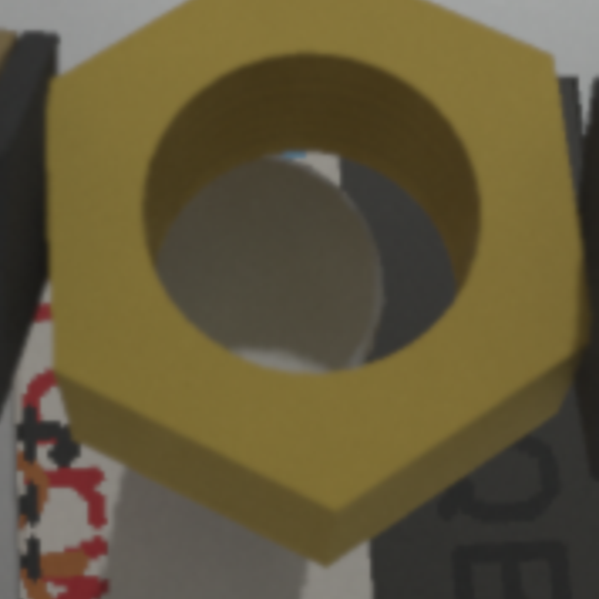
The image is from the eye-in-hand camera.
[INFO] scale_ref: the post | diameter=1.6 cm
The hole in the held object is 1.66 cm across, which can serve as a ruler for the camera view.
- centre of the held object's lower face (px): (304, 294)
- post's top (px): (248, 280)
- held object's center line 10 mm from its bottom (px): (309, 232)
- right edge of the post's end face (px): (375, 280)
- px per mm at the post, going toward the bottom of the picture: 17.4
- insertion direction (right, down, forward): [0.01, 0.32, 0.95]

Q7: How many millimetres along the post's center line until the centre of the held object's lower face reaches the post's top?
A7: Unclear when looking along the axis: probably 0 to 10 mm. A look from the side would help.
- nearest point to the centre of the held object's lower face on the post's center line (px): (250, 264)
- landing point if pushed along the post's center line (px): (300, 309)

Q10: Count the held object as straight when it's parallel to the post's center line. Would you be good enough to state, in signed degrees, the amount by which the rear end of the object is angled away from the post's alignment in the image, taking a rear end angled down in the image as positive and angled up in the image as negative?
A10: -7.7°

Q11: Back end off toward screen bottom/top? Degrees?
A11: Toward screen top, 7.7°

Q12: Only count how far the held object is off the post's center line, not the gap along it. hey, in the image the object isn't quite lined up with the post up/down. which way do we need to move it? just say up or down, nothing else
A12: up

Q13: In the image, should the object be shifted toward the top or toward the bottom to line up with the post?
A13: Toward the top
